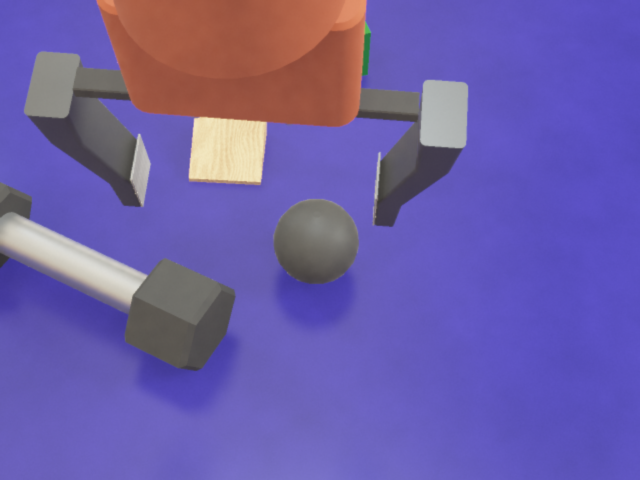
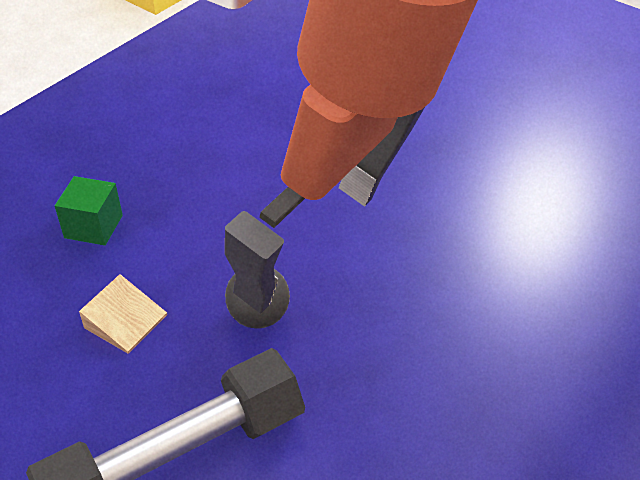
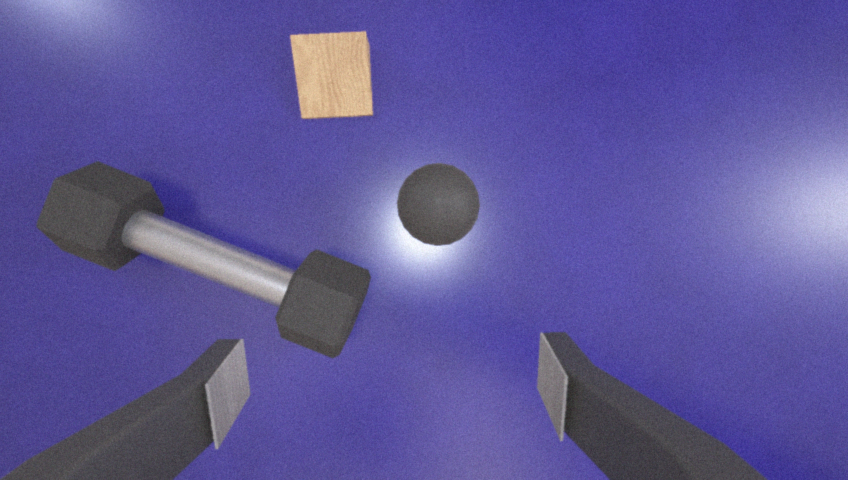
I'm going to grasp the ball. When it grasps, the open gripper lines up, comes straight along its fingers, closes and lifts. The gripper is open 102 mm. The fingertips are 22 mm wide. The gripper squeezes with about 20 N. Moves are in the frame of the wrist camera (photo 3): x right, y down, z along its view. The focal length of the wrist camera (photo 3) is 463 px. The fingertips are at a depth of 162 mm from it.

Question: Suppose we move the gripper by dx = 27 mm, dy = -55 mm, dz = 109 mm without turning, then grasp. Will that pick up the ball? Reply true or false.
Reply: true

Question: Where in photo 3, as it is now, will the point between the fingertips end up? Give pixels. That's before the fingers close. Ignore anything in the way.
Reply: [451, 219]

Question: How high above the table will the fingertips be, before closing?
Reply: 29 mm
